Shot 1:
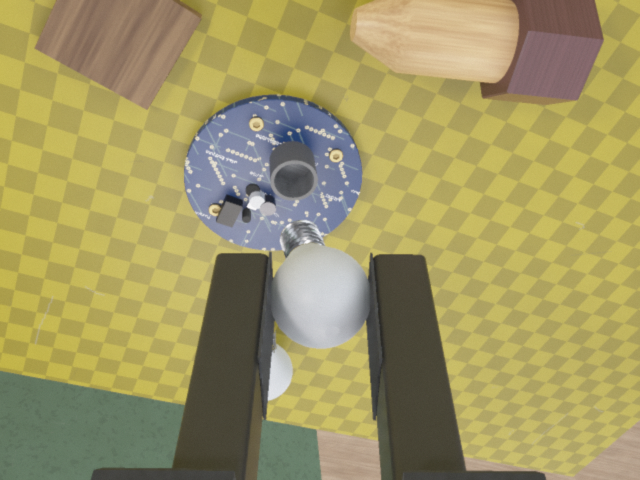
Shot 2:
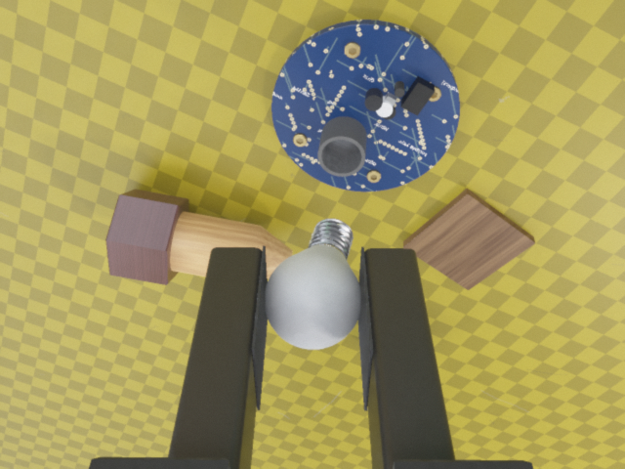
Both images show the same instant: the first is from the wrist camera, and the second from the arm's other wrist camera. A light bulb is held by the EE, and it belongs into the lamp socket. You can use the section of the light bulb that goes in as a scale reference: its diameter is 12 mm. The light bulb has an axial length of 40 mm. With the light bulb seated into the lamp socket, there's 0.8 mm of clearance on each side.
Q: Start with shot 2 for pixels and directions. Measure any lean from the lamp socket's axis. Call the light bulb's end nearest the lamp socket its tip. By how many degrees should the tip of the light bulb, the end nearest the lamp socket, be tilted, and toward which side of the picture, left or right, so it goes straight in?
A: 7° to the left
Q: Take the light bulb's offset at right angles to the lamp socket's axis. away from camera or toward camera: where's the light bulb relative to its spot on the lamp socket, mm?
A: away from camera, 3.6 mm
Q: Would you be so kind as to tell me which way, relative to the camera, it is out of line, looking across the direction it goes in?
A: Away from the camera
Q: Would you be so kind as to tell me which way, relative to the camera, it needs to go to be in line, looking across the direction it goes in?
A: Toward the camera
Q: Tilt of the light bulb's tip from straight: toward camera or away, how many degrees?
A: Toward, 2°
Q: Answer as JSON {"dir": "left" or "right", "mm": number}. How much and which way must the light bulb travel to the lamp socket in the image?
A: {"dir": "left", "mm": 0.7}
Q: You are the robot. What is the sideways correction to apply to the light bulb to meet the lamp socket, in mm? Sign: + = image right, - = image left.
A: -0.7 mm
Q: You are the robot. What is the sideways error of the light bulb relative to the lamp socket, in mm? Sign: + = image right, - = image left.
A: +0.7 mm
